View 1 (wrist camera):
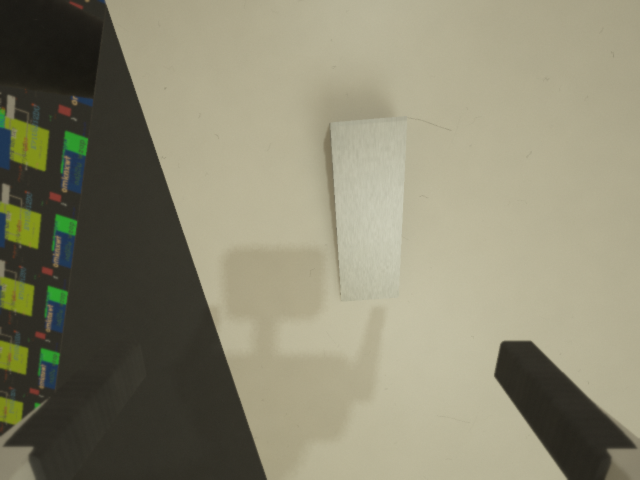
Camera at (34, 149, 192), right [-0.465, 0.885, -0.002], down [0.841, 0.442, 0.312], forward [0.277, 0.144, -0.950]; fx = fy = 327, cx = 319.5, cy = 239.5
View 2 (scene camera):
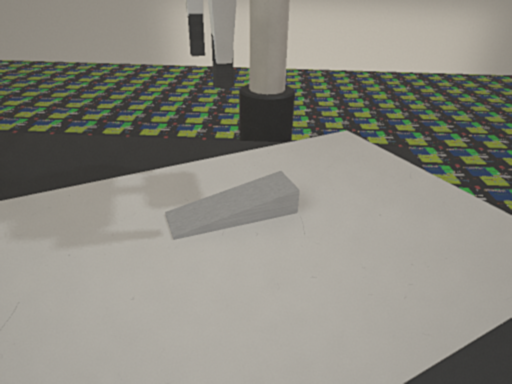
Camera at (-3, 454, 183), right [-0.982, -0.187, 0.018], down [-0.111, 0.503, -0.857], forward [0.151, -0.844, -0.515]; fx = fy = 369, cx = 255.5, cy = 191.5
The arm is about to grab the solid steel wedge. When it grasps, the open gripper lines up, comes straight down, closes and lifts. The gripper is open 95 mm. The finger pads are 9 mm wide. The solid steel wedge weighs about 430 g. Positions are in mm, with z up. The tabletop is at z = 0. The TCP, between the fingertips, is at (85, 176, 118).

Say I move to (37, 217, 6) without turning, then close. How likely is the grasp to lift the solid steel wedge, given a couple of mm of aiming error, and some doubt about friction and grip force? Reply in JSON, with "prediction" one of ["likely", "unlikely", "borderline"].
{"prediction": "unlikely"}
